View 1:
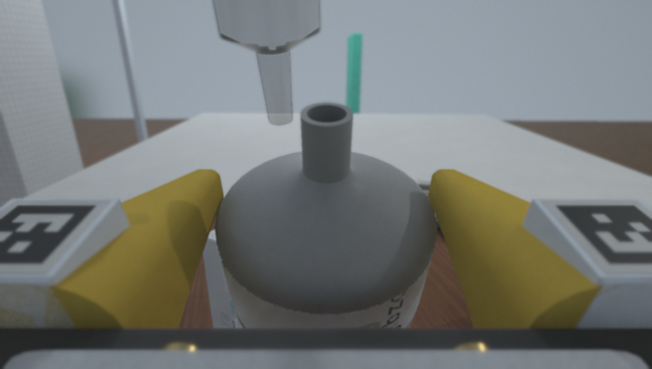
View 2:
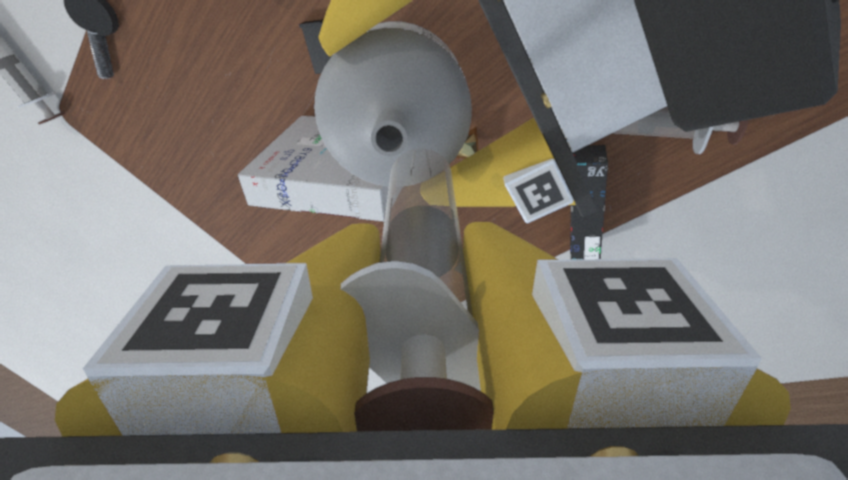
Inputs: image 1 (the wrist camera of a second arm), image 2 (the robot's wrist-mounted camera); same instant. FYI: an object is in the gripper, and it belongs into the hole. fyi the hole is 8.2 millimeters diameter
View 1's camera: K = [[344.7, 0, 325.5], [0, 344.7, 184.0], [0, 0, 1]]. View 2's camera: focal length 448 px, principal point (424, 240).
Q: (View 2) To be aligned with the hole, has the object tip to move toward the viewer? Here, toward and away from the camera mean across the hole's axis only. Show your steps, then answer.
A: View 2: tip at (420, 155), hole at (389, 138)
View 1: tip at (280, 120), hole at (326, 113)
Let g be the gap along the axis, d the offset away from view 2's camera, and s the offset to the right in view 2
s ≈ 9.7 mm
In view 2 it looks 2.8 mm out along the axis: 0.31 g + 0.94 d - 0.11 s = 2.8
In view 1 it looks -1.3 mm out along the axis: 0.9 g + 0.26 d - 0.35 s = -1.3
Solving: g = 1.3 mm, d = 3.7 mm
=> Yes

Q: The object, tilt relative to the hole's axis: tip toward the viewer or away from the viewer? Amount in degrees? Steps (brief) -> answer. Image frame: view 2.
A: If it were straight, the object would be seen about 20° from end-on
It's seen about 22° from end-on
Its rear end leans 22 - 20 = 2° away from the viewer, so its tip points toward the viewer
=> 2° toward

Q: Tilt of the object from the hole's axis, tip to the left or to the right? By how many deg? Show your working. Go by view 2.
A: Tip at (420, 155)
50 mm back along its center line: (421, 247)
If it were straight, that would be at (421, 240)
The difference has a component of 1.4 px to the right
At about 4.88 px/mm, that's 1.4 / 4.88 = 0.3 mm
Its rear end leans asin(0.3 / 50) = 0° that way
=> 0°
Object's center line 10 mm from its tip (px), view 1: (274, 67)
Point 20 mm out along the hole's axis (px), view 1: (327, 5)
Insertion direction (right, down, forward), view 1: [0.00, 0.79, 0.61]
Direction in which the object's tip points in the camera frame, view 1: [0.03, 0.80, 0.59]
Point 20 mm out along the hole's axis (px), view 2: (384, 163)
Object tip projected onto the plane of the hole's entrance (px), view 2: (420, 153)
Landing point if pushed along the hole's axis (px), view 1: (281, 126)
